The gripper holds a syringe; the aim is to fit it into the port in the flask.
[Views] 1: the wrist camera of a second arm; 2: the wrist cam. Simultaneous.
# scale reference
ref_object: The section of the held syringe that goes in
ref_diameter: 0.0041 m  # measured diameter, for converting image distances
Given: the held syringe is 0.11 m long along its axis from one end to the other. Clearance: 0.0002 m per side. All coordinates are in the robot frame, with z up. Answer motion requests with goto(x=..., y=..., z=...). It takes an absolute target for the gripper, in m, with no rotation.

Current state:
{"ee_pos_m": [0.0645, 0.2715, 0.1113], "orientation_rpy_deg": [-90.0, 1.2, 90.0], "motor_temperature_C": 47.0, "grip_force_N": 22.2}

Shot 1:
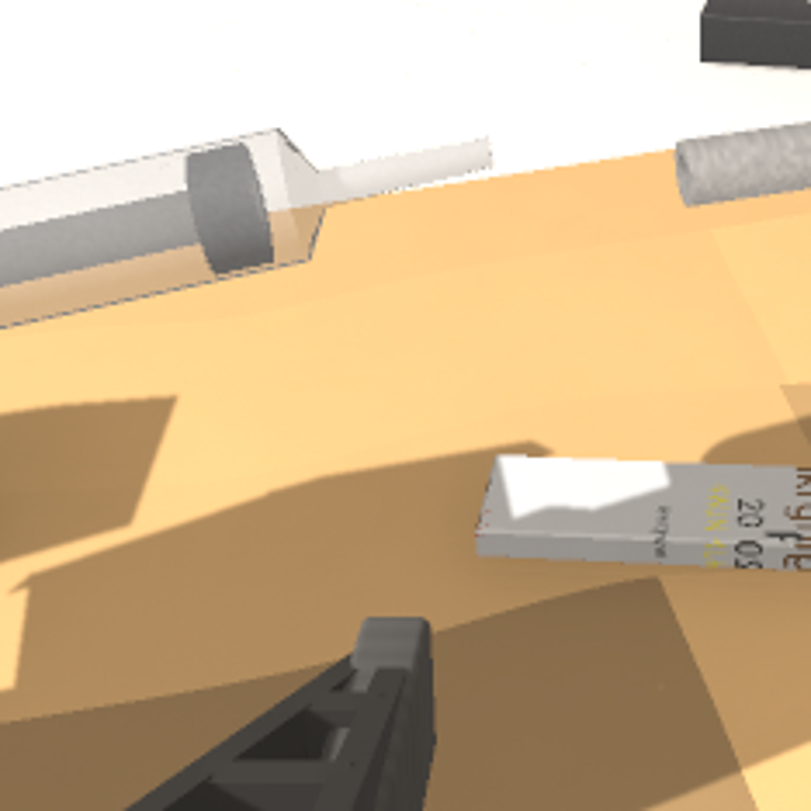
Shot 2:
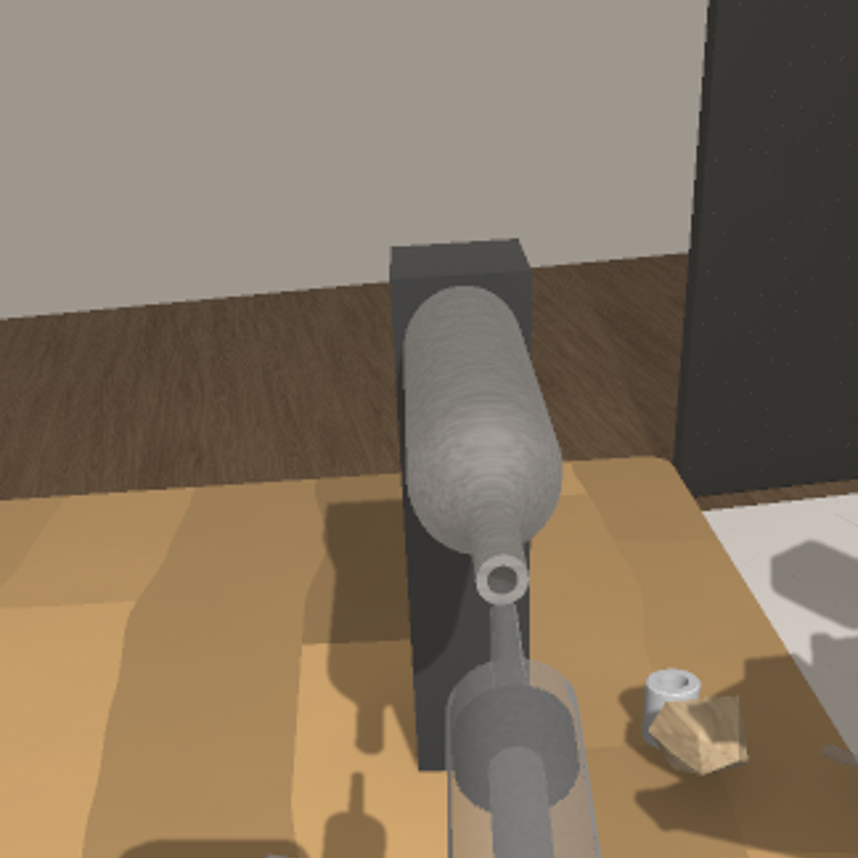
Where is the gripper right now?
[0.0645, 0.2715, 0.1113]
